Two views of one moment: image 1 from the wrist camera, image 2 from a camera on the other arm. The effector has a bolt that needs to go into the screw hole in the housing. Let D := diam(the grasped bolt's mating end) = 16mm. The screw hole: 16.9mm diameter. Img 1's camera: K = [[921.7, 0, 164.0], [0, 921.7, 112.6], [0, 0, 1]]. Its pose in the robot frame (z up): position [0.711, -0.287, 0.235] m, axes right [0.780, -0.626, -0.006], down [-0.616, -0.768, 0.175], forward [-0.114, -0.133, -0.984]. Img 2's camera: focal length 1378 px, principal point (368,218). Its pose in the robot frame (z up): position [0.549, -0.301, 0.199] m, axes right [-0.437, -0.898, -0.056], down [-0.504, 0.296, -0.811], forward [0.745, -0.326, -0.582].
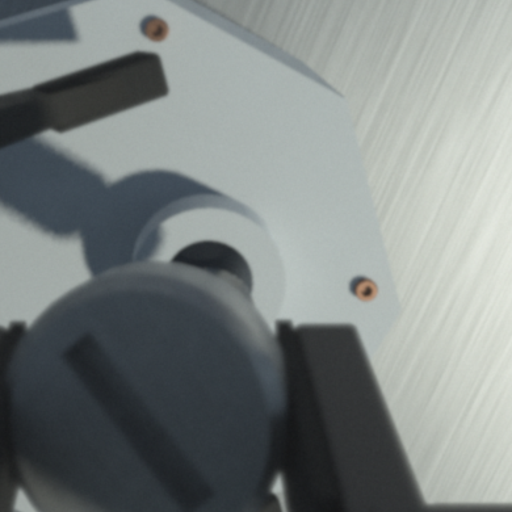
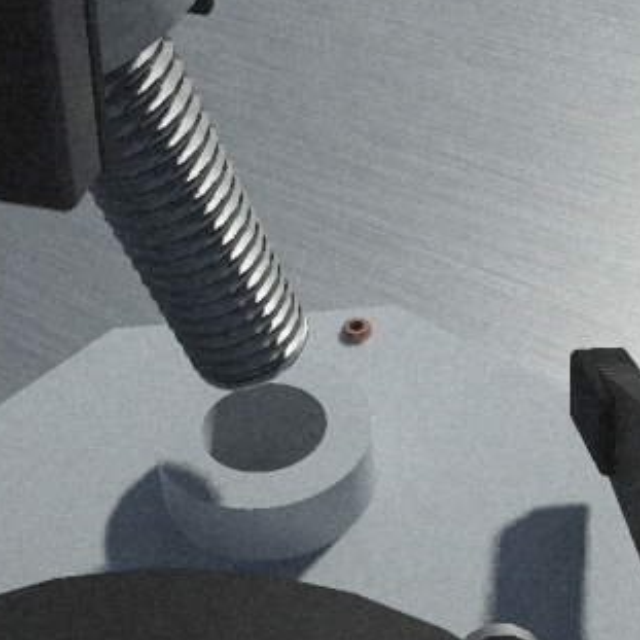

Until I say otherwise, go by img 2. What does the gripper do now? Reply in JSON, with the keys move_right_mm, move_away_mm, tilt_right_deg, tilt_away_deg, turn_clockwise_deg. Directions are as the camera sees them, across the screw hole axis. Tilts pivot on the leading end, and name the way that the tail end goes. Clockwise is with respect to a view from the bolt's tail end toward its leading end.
{"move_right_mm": 0.0, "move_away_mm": 0.0, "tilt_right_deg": 15, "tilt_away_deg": 4, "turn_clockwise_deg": 0}
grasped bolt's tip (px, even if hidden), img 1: (211,312)
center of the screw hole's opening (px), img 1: (208,283)
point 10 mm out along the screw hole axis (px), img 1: (210,303)
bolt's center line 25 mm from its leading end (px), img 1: (191,342)
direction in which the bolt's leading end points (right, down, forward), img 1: [0.17, 0.04, 0.99]
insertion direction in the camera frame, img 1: [0.01, -0.18, 0.98]
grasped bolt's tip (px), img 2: (252,345)
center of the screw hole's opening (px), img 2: (263,426)
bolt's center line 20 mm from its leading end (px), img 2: (193,235)
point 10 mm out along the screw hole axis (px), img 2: (256,370)
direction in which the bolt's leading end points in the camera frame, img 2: [0.30, 0.71, 0.64]
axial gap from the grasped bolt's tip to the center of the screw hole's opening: 14.3 mm
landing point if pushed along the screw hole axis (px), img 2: (263,426)
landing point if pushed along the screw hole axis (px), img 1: (208,283)
